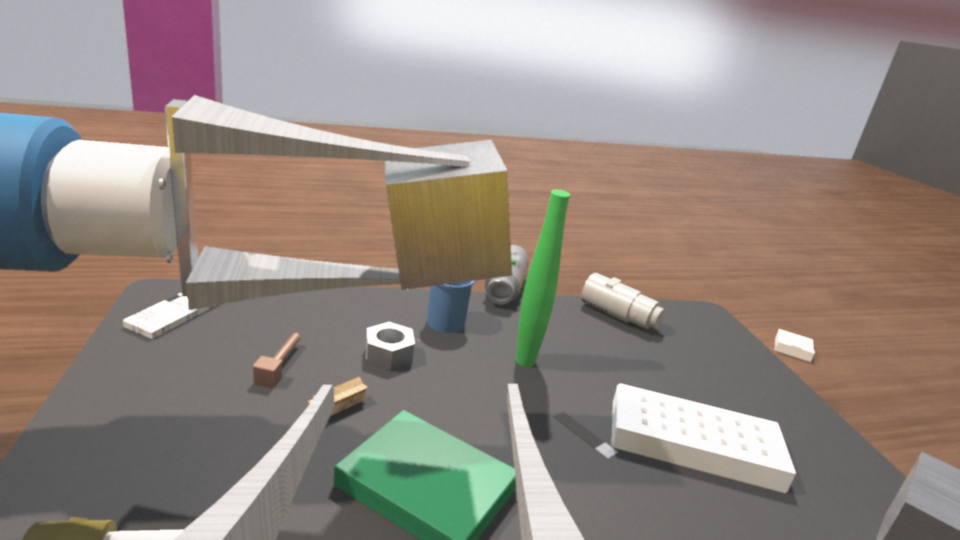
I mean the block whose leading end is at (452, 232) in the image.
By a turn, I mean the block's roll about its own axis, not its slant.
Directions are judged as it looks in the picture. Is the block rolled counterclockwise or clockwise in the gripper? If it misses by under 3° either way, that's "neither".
counterclockwise
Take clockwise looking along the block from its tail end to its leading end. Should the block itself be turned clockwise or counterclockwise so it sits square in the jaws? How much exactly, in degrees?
13° counterclockwise
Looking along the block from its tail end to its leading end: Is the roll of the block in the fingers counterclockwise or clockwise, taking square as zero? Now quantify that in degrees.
13° clockwise
